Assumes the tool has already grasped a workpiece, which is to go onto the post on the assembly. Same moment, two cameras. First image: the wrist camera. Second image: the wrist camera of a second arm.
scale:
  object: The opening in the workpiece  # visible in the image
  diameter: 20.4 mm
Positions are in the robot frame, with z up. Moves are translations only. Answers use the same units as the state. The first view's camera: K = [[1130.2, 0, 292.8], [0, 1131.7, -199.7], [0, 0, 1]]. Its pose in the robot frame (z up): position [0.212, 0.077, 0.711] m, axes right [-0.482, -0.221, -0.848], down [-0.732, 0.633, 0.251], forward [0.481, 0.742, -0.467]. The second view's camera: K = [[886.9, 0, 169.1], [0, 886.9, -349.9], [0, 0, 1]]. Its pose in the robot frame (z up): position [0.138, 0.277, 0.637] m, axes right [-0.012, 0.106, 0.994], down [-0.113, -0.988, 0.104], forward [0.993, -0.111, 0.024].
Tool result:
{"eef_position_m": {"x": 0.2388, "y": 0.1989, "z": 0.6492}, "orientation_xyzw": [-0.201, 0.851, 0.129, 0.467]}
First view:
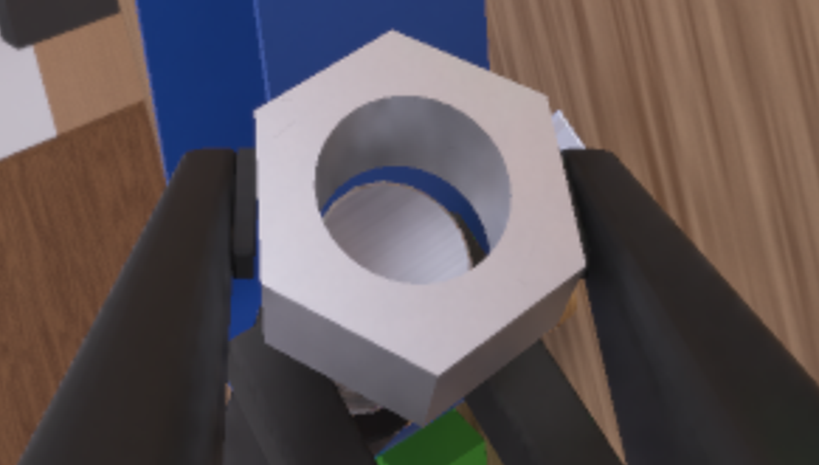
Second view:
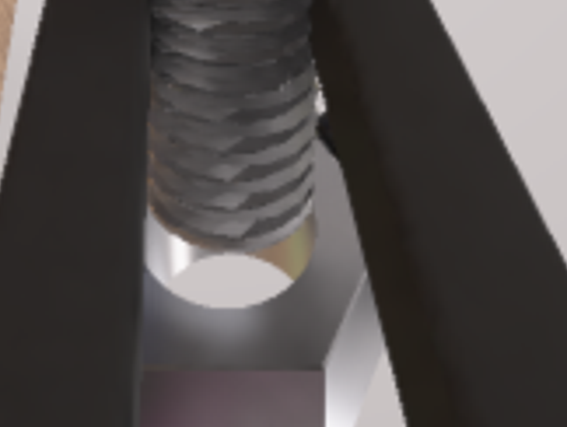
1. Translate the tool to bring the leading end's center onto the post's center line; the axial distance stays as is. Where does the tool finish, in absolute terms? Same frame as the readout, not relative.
{"x": 0.2388, "y": 0.1989, "z": 0.6494}
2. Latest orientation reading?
[-0.201, 0.851, 0.129, 0.467]
